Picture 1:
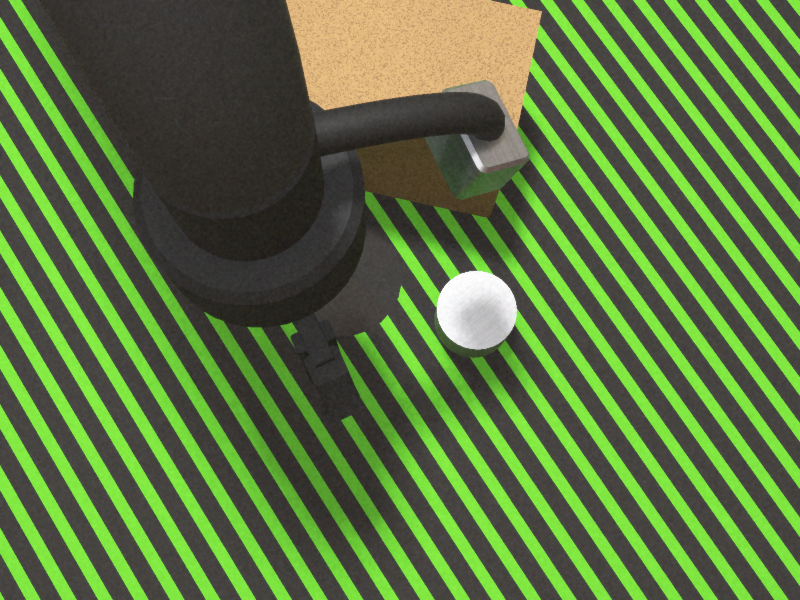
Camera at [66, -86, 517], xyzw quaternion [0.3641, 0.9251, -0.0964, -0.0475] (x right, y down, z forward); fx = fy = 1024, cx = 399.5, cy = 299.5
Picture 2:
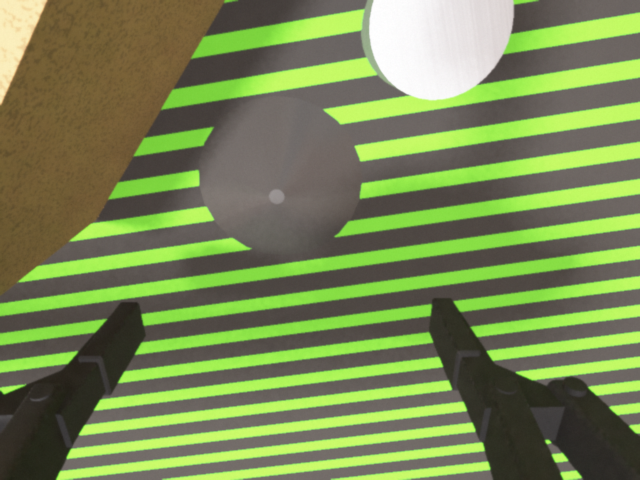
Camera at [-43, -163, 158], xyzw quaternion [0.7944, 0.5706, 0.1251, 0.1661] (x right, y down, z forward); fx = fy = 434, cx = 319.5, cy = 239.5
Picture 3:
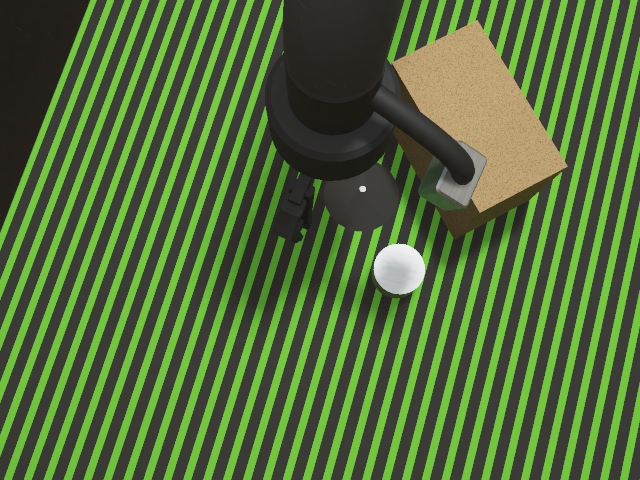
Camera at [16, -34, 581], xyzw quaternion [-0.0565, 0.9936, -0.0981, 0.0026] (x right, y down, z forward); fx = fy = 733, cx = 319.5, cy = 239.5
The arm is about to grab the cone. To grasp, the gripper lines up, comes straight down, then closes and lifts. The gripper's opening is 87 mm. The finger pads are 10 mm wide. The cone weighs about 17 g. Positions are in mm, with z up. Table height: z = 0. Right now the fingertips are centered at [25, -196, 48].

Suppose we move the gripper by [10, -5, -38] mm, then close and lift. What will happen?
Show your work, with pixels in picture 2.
Open fingertips: [179, 287] and [400, 284]
Their height above the table: 10 mm
Way in: clear.
Between the pads: nothing. They close 19 mm to the side of it.
Answer: The fingers miss it, and close on air.
